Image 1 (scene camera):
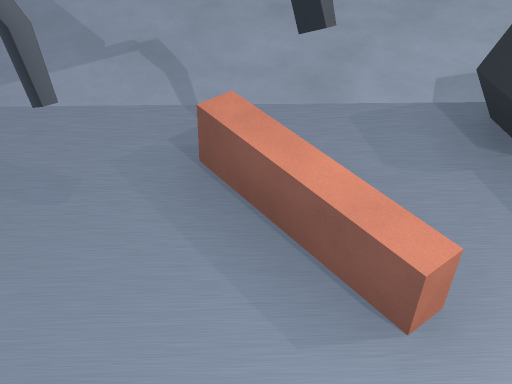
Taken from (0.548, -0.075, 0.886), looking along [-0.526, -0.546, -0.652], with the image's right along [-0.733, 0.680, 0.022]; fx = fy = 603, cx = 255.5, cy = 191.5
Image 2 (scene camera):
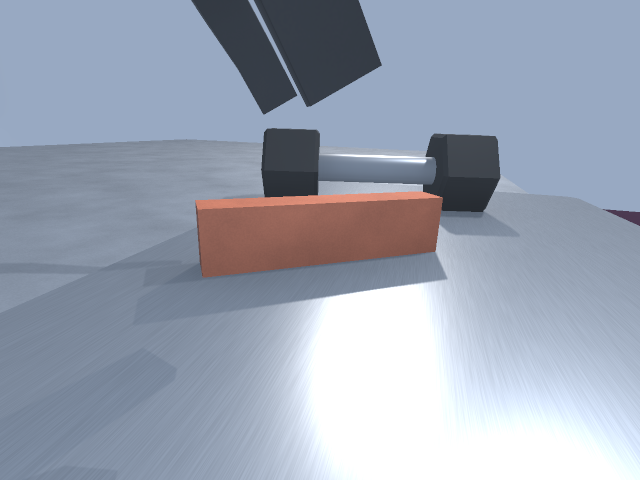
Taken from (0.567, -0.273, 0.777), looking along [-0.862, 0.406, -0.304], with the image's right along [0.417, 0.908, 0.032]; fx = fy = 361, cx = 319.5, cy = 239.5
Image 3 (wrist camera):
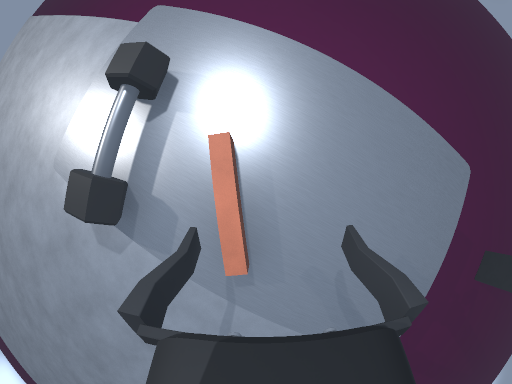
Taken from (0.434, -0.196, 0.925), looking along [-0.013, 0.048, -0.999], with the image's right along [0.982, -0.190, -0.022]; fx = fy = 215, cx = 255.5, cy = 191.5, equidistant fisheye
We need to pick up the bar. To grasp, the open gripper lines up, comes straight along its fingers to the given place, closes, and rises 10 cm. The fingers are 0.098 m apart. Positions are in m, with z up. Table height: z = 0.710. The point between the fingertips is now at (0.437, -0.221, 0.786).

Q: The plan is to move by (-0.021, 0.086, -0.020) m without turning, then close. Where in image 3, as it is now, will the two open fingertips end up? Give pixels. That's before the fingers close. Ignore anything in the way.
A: (165, 134) and (285, 129)

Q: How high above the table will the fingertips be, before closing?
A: 0.055 m

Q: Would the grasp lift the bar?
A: No.
